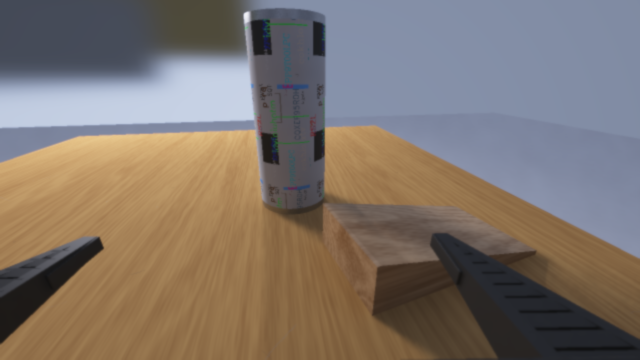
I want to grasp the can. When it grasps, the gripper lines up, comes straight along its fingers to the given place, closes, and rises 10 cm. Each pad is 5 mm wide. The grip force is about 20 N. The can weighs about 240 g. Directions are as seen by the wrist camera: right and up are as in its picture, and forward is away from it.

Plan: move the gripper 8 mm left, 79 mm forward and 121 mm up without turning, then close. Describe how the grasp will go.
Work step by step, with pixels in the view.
Open fingertips: [195, 23] and [365, 23]
Their height above the table: 129 mm
Way in: clear.
The fingers overlap it by 19 mm from their tips.
Width at the pads: 49 mm
Once gripped, the pads press on it about 20° from head-on.
Weight: about 240 g
Center of mass: [290, 120]
The pads can hold that.
Answer: It's held firmly, and lifts cleanly.
